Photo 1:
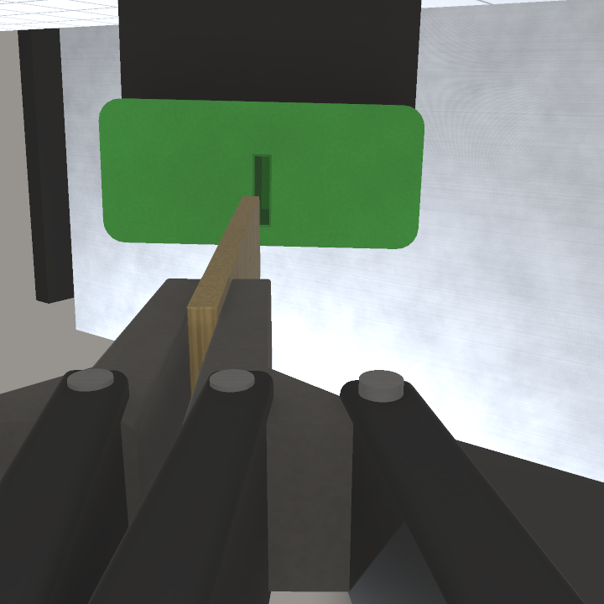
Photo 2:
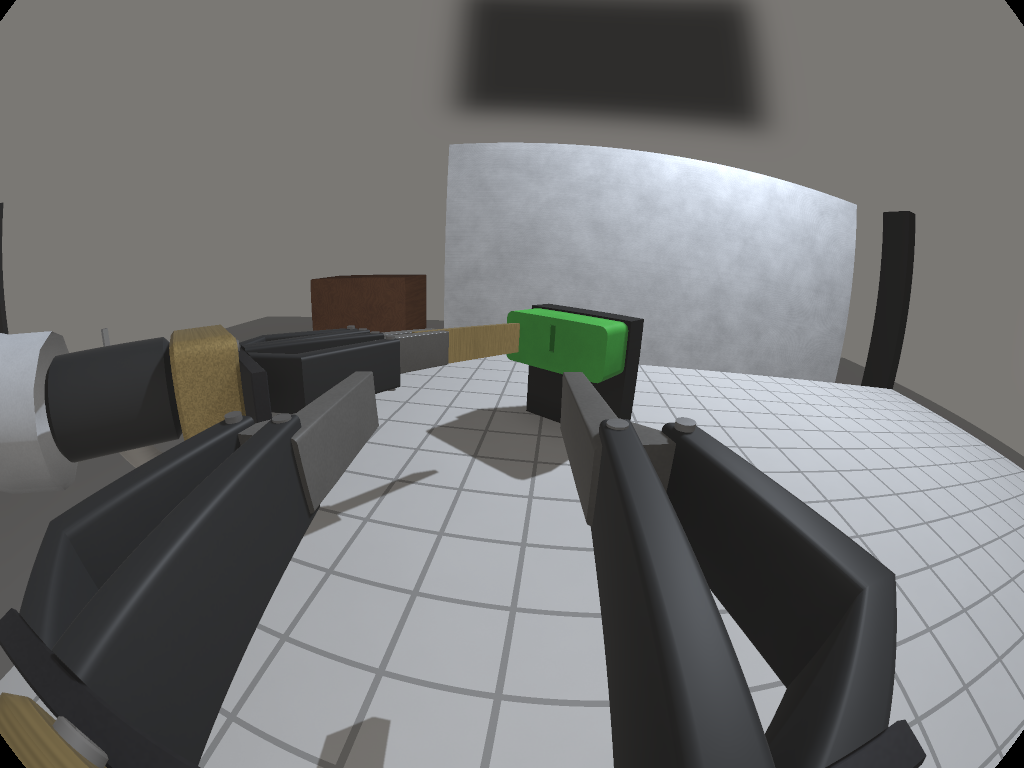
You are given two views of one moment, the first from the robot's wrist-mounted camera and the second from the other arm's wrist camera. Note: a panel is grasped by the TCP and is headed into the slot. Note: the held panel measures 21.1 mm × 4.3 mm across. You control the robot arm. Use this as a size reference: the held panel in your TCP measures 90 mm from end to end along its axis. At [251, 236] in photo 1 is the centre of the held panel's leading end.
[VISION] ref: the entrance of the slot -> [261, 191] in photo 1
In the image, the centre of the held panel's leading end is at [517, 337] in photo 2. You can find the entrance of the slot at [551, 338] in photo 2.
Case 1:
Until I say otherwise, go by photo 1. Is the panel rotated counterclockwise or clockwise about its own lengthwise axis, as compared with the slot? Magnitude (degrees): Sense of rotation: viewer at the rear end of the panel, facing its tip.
1° counterclockwise
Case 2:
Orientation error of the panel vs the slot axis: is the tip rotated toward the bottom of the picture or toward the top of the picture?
Up
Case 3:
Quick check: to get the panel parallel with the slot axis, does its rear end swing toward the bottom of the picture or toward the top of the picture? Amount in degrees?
3° up
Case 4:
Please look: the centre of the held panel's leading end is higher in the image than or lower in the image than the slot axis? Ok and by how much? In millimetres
7 mm lower
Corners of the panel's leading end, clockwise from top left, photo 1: [242, 195], [259, 195], [260, 275], [244, 275]
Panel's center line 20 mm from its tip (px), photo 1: [245, 255]
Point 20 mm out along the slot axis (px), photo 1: [257, 199]
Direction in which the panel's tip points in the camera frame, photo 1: [0.01, -0.29, 0.96]
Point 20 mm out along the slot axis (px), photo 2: [536, 341]
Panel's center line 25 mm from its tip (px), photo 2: [493, 340]
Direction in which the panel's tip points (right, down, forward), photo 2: [0.66, -0.15, 0.73]
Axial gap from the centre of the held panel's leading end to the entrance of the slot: 44 mm
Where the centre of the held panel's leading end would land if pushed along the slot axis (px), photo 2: [552, 330]
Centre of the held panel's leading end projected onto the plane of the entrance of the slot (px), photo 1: [262, 211]
